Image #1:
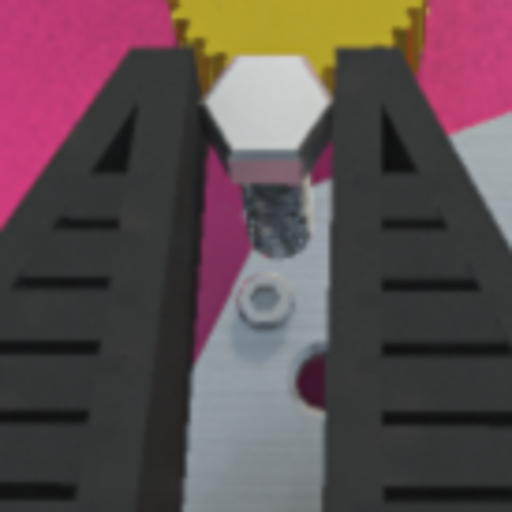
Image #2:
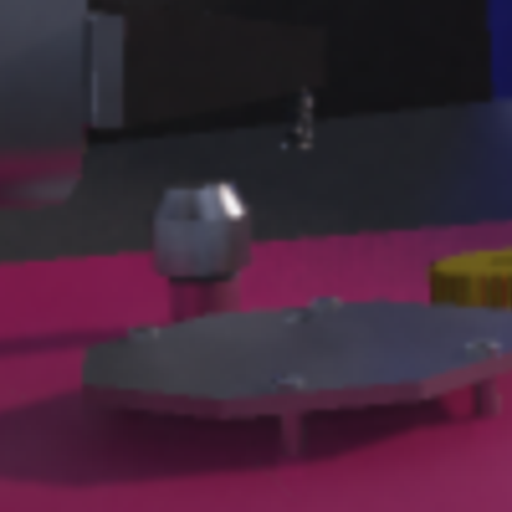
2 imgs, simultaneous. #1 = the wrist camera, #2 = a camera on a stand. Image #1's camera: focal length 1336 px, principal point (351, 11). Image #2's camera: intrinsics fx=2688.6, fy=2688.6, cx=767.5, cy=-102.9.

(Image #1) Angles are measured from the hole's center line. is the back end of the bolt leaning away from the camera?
yes
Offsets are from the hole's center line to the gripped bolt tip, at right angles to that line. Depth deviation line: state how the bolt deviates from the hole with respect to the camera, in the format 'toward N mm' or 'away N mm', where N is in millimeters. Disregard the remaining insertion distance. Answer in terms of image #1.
away 2.3 mm
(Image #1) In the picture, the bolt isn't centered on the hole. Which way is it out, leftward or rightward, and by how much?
Leftward, 2.5 mm
